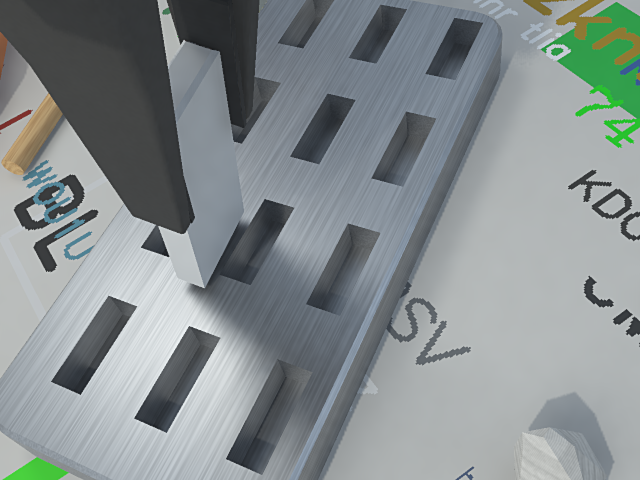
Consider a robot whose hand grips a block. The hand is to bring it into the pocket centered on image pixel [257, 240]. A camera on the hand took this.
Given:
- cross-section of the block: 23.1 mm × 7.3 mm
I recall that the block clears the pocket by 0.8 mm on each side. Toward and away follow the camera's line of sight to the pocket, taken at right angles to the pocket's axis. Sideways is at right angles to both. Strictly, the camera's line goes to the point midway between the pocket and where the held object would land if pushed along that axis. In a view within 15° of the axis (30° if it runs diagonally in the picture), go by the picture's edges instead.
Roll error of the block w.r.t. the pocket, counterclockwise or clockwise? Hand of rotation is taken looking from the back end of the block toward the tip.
counterclockwise

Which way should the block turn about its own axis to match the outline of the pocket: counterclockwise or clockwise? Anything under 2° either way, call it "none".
clockwise

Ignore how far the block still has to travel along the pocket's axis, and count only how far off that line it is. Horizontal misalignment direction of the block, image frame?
left
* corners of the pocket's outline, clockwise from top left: (264, 198), (294, 207), (250, 285), (219, 274)

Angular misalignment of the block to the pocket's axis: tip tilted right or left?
left

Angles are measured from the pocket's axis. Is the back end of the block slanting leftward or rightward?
It slants rightward.
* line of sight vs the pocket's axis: 37°
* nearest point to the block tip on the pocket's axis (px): (256, 235)
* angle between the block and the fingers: 0°
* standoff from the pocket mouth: 2 mm
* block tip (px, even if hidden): (212, 245)

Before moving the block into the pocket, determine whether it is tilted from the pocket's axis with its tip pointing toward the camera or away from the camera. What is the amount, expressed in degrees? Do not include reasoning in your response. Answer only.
10° away
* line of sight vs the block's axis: 28°
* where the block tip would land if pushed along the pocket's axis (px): (214, 250)
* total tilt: 12°
